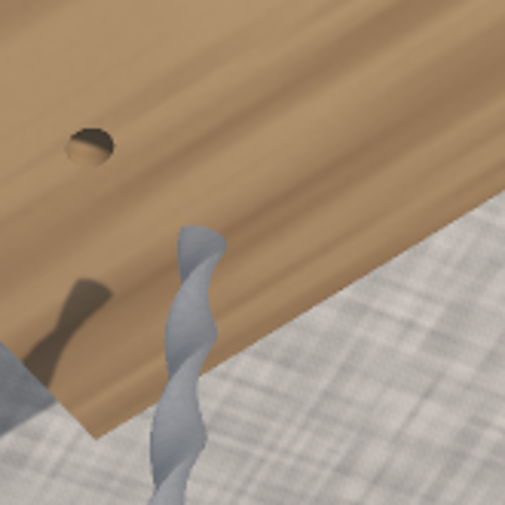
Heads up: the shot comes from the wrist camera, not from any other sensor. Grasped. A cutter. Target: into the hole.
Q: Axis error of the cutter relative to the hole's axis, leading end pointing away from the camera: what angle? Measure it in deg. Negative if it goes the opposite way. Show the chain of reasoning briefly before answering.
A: Leading end at (203, 237)
10 mm back along its center line: (190, 346)
If it were straight, that would be at (219, 350)
The difference has a component of 6.4 px towards the camera
At about 12.93 px/mm, that's 6.4 / 12.93 = 0.5 mm
Its back end leans asin(0.5 / 10) = 3° that way, so its leading end points away from the camera
Final answer: +3
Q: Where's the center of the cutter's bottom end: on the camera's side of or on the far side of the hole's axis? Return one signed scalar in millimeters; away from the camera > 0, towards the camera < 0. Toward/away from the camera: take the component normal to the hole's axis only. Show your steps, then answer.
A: Leading end at (203, 237), hole at (90, 147)
Gap along the axis ≈ 14.0 mm
Pushed straight in, it lands at (185, 106)
Its miss has a component of 28.2 px towards the camera
Scale that way ≈ 11.29 px/mm
Offset = 28.2 / 11.29 = 2.5 mm
Final answer: -2.5
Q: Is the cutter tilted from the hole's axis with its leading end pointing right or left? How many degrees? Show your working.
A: Leading end at (203, 237)
10 mm back along its center line: (190, 346)
If it were straight, that would be at (219, 350)
The difference has a component of 28.7 px left
At about 16.6 px/mm, that's 28.7 / 16.6 = 1.7 mm
Its back end leans asin(1.7 / 10) = 10° that way, so its leading end points right
Final answer: 10° right
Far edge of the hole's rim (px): (92, 167)
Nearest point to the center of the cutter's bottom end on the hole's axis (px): (97, 283)
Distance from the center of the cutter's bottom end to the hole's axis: 7.6 mm
